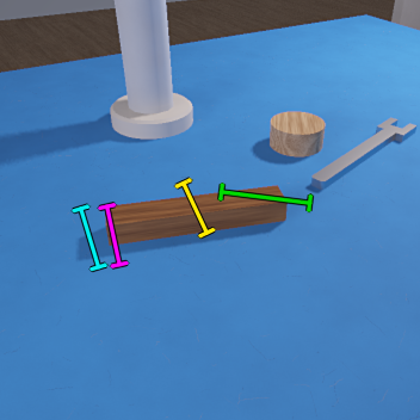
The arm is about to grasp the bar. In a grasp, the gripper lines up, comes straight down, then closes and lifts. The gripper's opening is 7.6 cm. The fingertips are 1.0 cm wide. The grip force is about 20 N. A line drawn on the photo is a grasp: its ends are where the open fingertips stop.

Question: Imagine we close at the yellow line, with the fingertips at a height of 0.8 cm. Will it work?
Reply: Yes.
